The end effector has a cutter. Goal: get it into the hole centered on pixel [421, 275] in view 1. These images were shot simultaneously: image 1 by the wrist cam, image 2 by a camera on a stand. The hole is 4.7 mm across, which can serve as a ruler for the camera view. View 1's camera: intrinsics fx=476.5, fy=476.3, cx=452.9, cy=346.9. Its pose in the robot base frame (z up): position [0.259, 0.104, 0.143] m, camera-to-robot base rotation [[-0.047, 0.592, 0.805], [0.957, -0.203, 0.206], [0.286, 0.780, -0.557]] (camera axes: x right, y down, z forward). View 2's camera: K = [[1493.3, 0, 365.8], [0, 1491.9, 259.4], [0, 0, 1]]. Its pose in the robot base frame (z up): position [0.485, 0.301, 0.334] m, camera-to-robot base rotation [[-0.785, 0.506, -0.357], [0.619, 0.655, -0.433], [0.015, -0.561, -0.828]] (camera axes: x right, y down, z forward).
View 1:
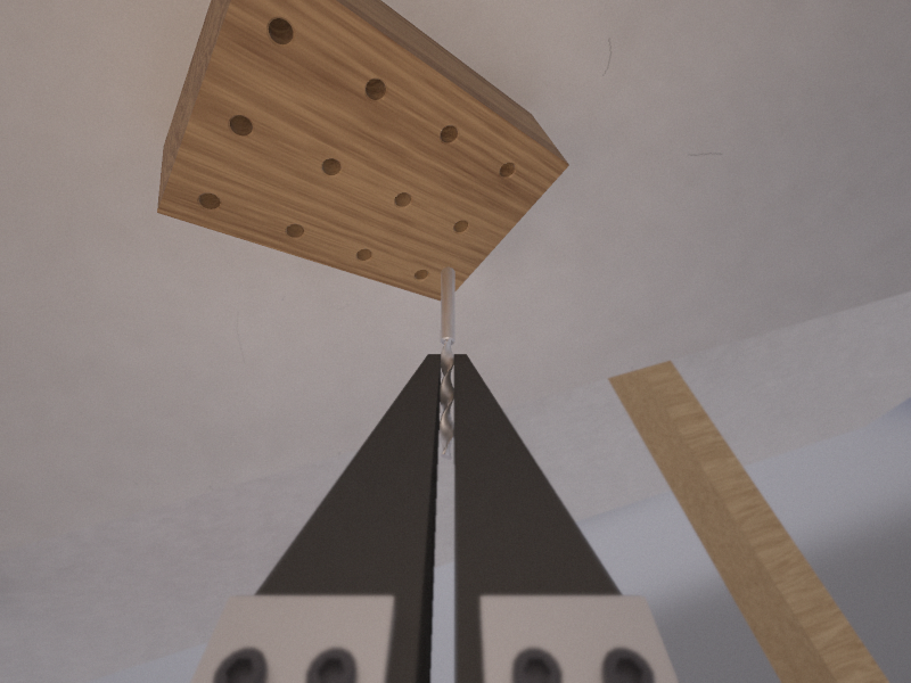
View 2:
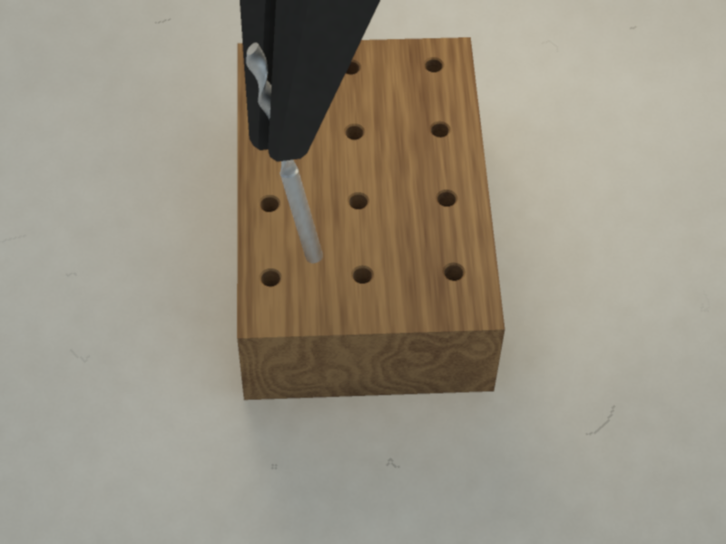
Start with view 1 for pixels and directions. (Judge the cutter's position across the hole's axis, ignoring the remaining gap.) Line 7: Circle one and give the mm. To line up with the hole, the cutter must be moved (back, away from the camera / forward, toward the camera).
Back, away from the camera, 6.6 mm
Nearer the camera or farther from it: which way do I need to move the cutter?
Farther from it.
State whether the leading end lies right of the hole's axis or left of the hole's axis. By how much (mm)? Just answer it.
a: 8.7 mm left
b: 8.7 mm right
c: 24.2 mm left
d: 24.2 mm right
b
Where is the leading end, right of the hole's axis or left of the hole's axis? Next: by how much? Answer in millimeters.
right, 8.7 mm
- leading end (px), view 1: (448, 270)
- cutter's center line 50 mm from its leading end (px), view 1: (446, 411)
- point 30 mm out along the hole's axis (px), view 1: (446, 343)
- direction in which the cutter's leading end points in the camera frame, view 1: [0.00, -0.82, 0.57]
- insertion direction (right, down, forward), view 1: [-0.29, -0.78, 0.56]
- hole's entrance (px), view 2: (270, 277)
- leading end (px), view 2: (314, 258)
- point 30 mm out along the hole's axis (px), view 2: (265, 204)
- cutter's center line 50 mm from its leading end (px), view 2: (266, 94)
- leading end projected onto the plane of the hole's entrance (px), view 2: (315, 277)
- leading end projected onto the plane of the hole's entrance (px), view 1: (441, 253)
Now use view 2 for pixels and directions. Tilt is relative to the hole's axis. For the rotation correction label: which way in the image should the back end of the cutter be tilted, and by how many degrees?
Right, 11°
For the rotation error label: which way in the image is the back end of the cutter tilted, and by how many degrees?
Left, 11°
